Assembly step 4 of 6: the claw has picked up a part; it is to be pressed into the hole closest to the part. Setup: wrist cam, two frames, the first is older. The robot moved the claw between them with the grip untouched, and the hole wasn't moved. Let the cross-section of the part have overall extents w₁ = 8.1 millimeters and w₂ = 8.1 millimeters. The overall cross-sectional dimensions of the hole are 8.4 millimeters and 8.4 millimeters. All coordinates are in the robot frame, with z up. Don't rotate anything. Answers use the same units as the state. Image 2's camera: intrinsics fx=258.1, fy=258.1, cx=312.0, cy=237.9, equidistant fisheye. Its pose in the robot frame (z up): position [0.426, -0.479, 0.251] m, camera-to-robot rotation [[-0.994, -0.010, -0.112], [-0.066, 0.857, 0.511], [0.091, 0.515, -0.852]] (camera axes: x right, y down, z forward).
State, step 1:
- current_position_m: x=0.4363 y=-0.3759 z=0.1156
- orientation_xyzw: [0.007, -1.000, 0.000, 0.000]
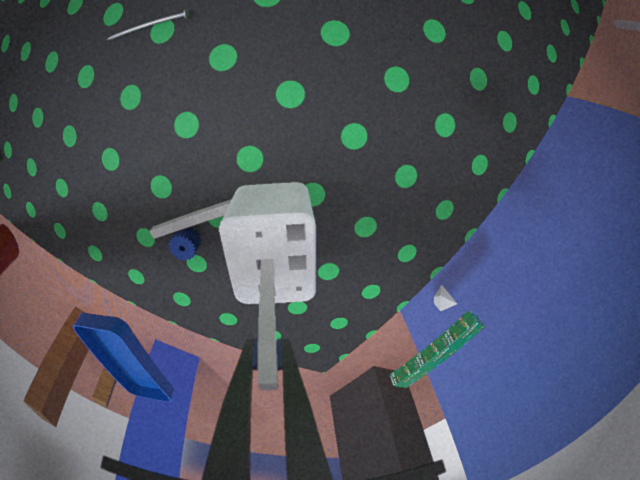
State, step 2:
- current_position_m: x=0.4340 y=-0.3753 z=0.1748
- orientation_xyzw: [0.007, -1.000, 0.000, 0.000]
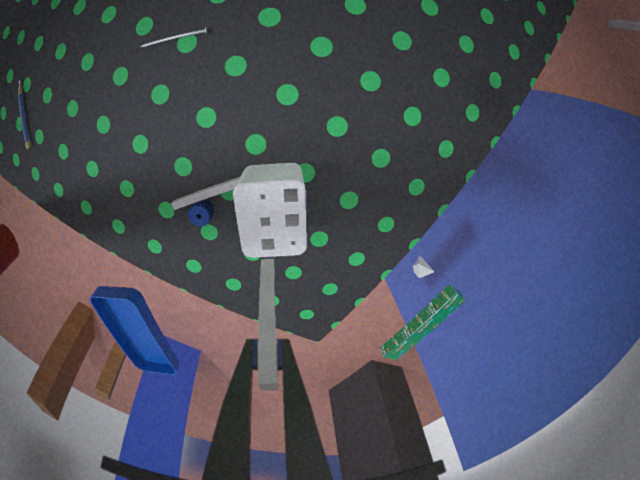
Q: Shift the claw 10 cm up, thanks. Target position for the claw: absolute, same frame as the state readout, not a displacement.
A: x=0.4340 y=-0.3753 z=0.2748
